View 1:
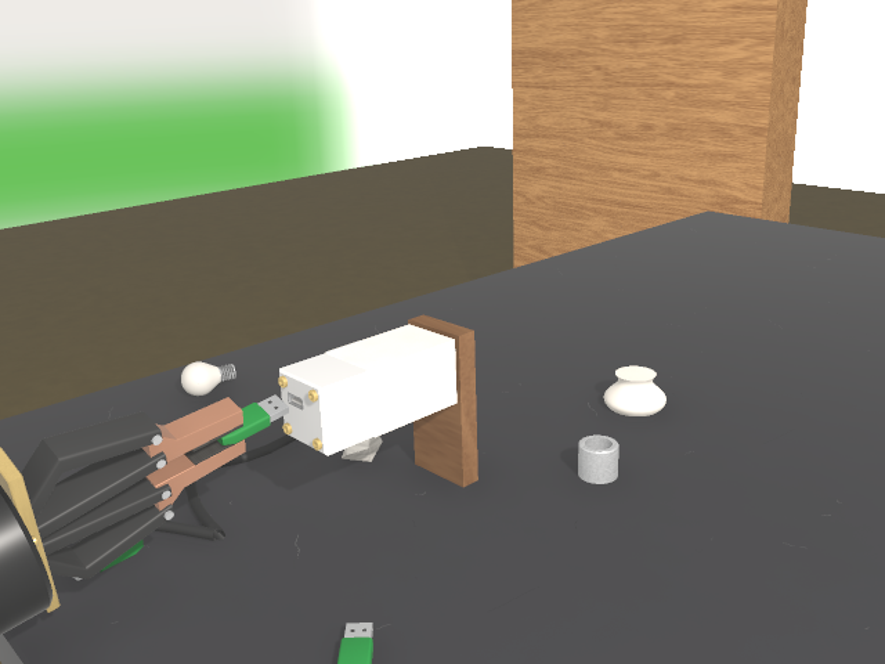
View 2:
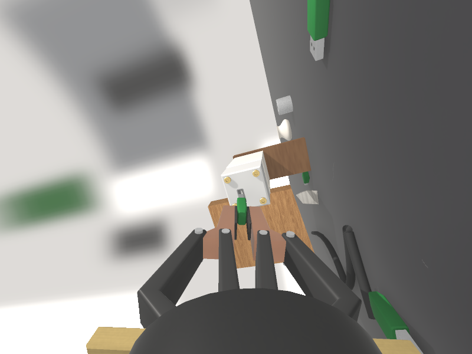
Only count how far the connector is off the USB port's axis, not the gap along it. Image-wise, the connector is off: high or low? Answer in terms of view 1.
High
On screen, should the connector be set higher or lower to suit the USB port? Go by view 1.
lower
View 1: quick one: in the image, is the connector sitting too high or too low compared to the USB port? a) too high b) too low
a
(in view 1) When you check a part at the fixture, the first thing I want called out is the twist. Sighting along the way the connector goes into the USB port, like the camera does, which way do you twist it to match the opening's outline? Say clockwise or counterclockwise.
counterclockwise
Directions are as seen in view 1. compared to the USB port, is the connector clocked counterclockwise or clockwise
clockwise
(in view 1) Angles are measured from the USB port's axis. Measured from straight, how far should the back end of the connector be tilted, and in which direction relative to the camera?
4.3°, toward the camera
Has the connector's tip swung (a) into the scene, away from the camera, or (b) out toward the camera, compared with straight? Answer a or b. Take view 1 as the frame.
b
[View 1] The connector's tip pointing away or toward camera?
toward
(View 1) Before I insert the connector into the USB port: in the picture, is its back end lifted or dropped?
Dropped
